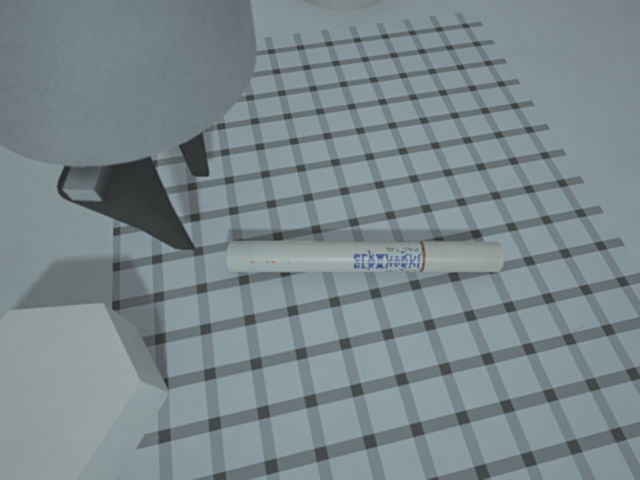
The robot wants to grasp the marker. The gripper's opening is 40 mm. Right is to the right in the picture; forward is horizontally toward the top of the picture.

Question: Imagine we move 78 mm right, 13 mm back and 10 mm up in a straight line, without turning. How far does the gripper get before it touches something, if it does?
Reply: All the way
